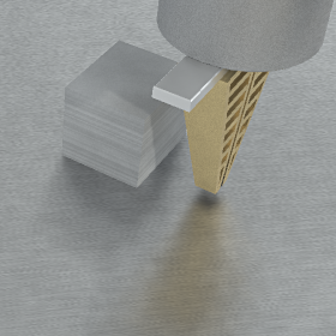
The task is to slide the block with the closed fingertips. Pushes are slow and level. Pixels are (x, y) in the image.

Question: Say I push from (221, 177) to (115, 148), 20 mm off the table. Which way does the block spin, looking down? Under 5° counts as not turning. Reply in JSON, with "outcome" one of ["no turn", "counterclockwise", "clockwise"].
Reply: {"outcome": "clockwise"}
